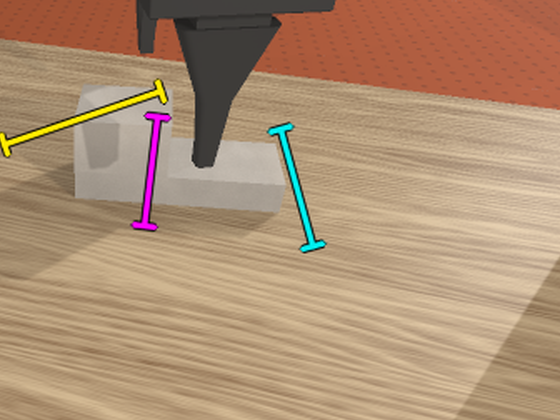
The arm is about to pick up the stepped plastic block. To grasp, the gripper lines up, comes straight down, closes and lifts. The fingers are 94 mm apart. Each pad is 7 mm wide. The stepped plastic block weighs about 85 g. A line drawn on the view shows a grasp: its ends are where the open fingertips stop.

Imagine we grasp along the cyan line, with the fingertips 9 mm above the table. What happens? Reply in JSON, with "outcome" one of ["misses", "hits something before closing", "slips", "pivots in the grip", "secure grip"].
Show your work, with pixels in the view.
Open fingertips: [312, 246] and [280, 129]
Way in: clear.
Between the pads: nothing. They close 4 mm to the side of it.
Answer: {"outcome": "misses"}
